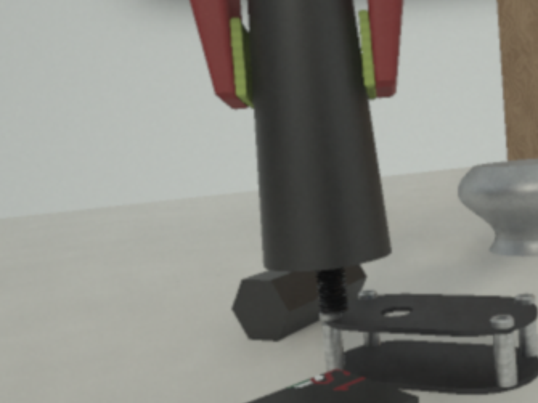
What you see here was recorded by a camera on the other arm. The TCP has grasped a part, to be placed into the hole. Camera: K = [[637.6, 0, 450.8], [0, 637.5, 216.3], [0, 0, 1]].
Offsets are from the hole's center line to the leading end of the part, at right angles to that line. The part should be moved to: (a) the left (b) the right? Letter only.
b
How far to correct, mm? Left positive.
-16.1 mm
